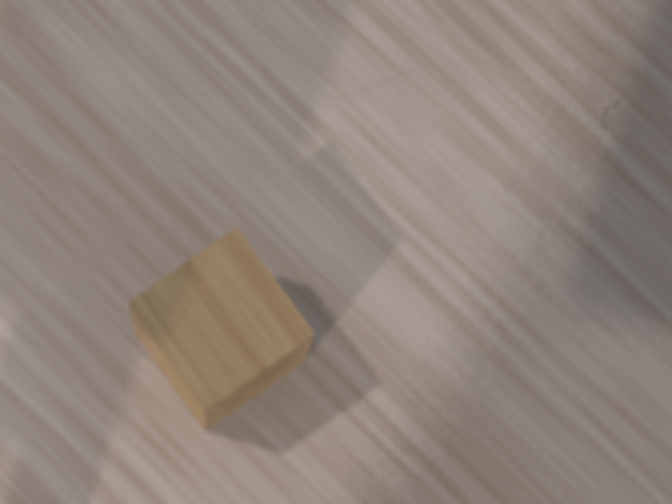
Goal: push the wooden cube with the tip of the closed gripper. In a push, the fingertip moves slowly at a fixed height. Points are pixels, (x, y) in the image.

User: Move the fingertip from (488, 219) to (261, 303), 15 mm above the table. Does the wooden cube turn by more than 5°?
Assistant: No
